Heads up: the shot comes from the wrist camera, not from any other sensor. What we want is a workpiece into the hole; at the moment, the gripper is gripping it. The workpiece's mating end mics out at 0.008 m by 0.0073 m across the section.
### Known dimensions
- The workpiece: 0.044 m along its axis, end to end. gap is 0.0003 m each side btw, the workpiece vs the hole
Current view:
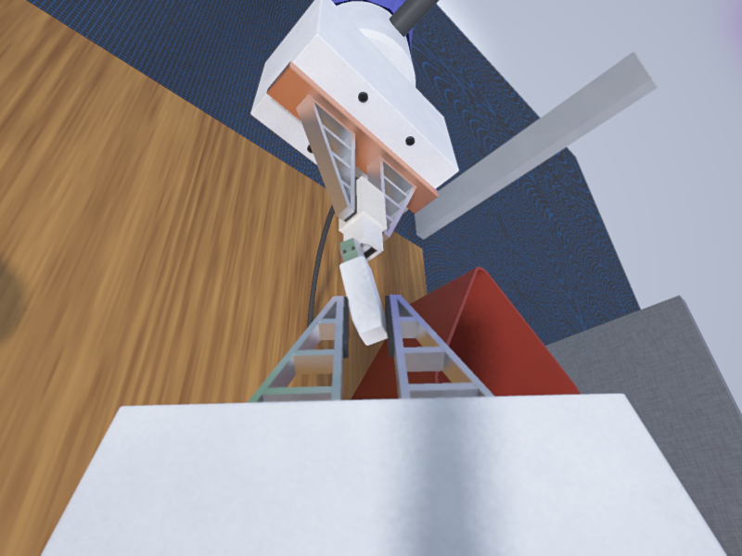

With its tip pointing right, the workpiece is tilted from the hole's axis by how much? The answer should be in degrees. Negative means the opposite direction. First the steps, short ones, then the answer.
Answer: Tip at [349, 245]
30 mm back along its center line: [365, 304]
If it were straight, that would be at [349, 305]
The difference has a component of 15.7 px right
At about 2.86 px/mm, that's 15.7 / 2.86 = 5.5 mm
Its tail end leans asin(5.5 / 30) = 11° that way, so its tip points left
=> -11

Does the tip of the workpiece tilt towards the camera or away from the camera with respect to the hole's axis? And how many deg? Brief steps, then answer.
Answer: Tip at [349, 245]
30 mm back along its center line: [365, 304]
If it were straight, that would be at [349, 305]
The difference has a component of 0.3 px away from the camera
At about 1.8 px/mm, that's 0.3 / 1.8 = 0.2 mm
Its tail end leans asin(0.2 / 30) = 0° that way
=> 0 degrees

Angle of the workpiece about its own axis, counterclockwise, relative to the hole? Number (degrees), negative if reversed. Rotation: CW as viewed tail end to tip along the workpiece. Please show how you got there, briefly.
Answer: Across its tip, its midline runs from [340, 249] to [358, 241]
Matched to the hole, that would run from [342, 251] to [356, 239]
So it's rolled about 27° clockwise
=> -27

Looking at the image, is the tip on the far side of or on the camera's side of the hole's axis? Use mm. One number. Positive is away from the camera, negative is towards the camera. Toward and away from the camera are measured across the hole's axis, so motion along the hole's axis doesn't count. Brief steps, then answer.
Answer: Tip at [349, 245], hole at [363, 251]
Gap along the axis ≈ 1.9 mm
Pushed straight in, it lands at [349, 242]
Its miss has a component of 9.2 px towards the camera
Scale that way ≈ 1.81 px/mm
Offset = 9.2 / 1.81 = 5.1 mm
=> -5.1

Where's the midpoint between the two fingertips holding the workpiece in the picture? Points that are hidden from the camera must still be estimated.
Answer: [366, 303]

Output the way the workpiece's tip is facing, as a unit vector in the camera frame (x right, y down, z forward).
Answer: [-0.20, -0.73, 0.65]

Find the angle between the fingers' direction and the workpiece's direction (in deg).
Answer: 18 degrees

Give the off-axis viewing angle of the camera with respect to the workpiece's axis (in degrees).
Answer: 45 degrees
